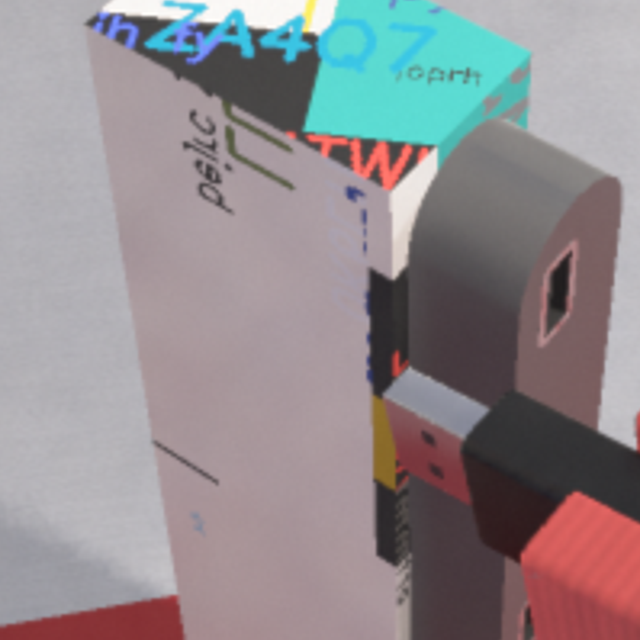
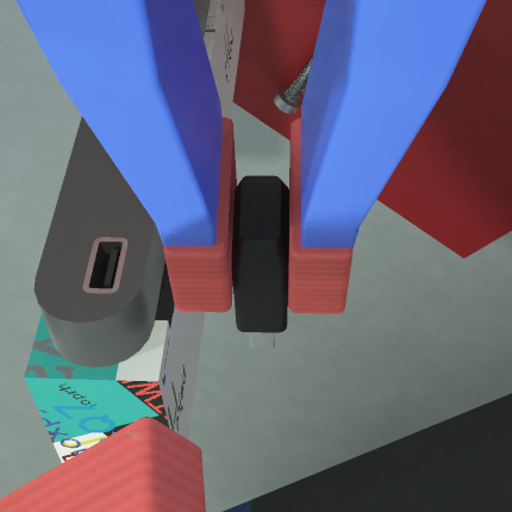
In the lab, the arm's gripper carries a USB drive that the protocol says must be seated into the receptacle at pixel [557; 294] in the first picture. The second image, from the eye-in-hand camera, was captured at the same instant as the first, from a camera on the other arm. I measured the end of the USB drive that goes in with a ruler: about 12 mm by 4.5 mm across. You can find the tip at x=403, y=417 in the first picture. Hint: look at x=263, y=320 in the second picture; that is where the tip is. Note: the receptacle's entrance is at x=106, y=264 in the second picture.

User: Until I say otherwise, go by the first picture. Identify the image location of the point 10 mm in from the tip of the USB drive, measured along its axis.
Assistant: x=478, y=457
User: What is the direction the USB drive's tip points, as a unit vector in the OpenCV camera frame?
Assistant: [-0.79, -0.34, 0.50]
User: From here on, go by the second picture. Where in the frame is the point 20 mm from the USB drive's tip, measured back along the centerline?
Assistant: x=262, y=269
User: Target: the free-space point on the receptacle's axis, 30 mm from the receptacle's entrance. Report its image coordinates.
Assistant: x=77, y=160
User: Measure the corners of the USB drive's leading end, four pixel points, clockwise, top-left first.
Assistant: x=252, y=292, x=275, y=293, x=274, y=348, x=250, y=348
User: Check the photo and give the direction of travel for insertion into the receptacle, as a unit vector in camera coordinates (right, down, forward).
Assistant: [0.02, 0.65, 0.76]
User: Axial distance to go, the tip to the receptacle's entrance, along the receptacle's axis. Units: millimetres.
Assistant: 2.2 mm
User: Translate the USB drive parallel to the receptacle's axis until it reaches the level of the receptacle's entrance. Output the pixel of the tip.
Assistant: x=263, y=327
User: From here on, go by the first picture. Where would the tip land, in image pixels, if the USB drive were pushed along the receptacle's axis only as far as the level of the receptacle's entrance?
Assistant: x=386, y=407
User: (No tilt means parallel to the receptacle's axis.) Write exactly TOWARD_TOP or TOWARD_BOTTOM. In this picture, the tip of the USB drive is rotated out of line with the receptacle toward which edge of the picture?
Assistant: TOWARD_BOTTOM
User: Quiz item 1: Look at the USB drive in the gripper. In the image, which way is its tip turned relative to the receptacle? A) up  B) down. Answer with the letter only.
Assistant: B
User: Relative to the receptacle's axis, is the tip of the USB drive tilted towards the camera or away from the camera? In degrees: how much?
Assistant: 9° away
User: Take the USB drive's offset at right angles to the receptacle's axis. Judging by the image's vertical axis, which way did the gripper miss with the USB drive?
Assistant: Down
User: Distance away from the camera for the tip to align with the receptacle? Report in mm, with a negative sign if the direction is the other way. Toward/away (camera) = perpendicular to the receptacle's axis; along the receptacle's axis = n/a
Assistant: 30.7
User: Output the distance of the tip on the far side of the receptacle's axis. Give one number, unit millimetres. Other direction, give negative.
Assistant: -30.7
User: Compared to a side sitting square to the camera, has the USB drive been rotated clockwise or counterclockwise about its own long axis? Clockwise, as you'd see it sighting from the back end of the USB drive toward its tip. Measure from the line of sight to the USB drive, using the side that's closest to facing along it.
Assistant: clockwise
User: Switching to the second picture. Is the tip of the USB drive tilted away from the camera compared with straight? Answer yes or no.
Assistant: yes
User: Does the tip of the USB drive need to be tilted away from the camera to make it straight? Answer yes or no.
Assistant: no
